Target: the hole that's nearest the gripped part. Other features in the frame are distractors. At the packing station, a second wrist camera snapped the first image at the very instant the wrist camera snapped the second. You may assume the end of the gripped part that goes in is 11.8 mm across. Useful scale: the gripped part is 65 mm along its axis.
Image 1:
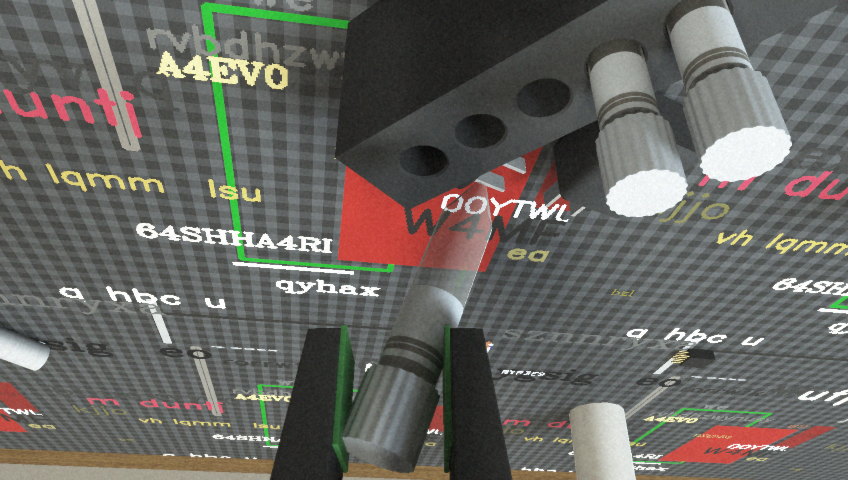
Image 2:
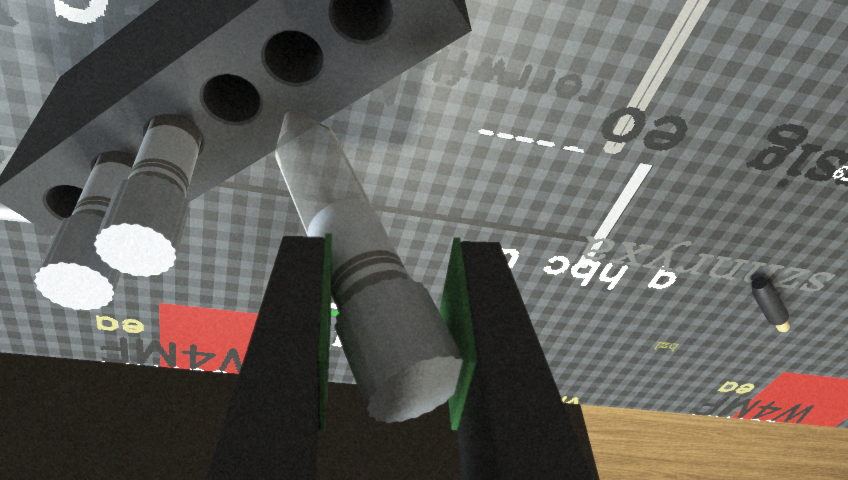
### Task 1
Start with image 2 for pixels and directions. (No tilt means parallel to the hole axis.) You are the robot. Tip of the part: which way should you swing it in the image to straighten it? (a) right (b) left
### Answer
a
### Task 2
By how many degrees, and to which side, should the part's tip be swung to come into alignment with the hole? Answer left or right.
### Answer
19.3 degrees, right
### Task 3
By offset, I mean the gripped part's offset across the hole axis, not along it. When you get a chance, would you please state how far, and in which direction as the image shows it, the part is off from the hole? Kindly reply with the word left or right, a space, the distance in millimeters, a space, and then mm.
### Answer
right 1.2 mm
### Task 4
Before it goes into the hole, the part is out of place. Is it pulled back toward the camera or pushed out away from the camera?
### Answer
Pushed out
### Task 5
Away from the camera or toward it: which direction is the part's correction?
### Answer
Toward the camera.
